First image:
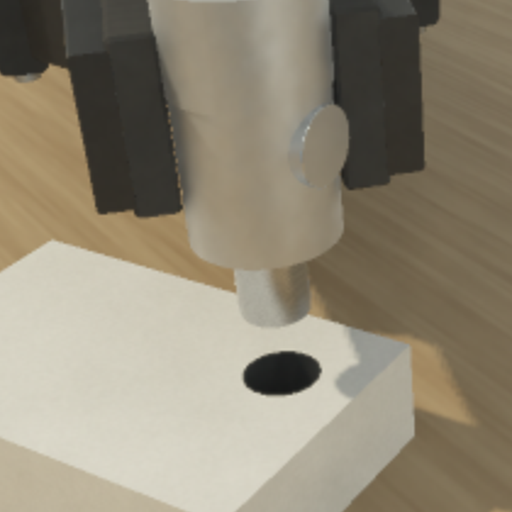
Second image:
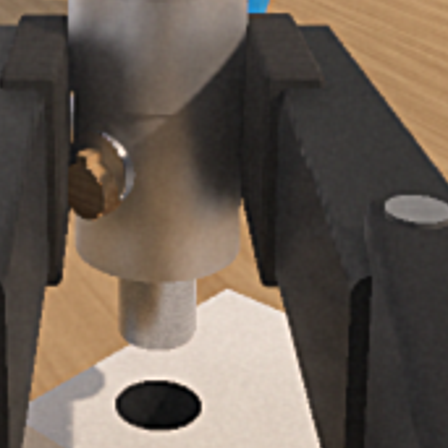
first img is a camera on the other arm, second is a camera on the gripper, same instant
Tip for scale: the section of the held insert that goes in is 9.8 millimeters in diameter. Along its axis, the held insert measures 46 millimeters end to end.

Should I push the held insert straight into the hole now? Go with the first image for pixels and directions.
Yes. It's lined up and straight, so push it straight in.
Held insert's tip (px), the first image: x=275, y=309
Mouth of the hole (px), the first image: x=281, y=373
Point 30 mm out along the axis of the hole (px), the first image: x=258, y=178
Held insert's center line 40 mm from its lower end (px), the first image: x=241, y=21
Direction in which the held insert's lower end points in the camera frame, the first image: [0.05, 0.82, 0.56]
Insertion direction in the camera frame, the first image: [0.05, 0.82, 0.56]
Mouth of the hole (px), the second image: x=158, y=404
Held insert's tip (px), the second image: x=156, y=330
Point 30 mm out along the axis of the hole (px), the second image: x=158, y=186
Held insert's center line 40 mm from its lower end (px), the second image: x=157, y=24
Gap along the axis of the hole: 10 mm
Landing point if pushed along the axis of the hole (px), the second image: x=156, y=404
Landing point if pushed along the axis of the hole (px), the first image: x=283, y=373
